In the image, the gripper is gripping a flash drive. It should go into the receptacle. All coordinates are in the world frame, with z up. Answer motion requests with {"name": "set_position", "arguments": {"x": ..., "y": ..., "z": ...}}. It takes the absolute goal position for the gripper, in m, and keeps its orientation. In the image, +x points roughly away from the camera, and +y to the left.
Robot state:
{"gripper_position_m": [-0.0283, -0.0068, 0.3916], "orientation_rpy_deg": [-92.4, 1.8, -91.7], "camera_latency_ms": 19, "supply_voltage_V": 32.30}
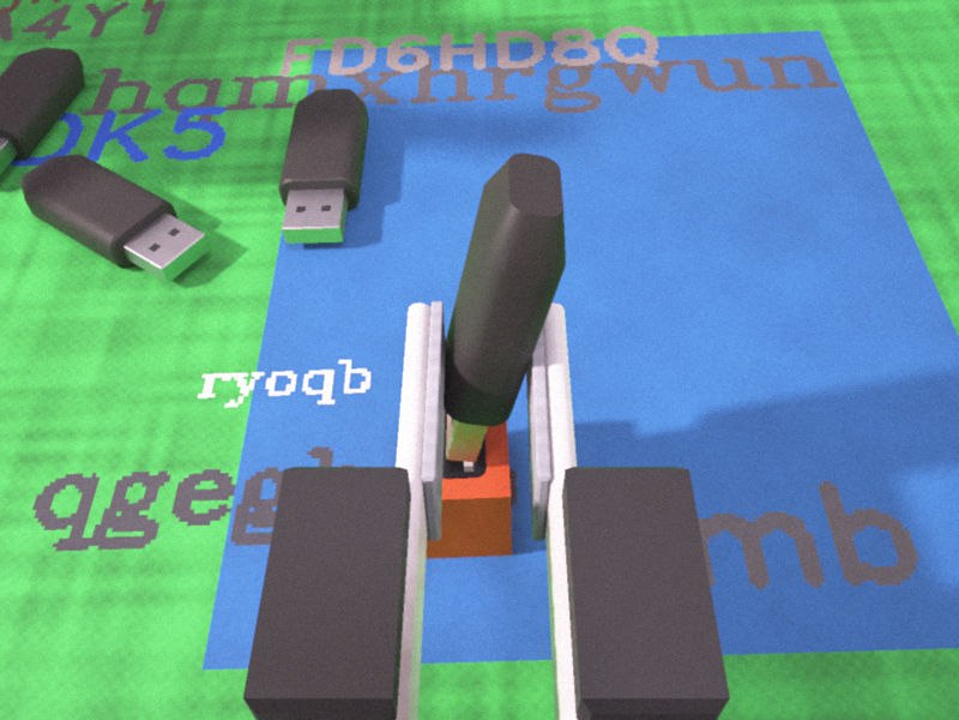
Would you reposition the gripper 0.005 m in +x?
{"name": "set_position", "arguments": {"x": -0.0233, "y": -0.0068, "z": 0.3916}}
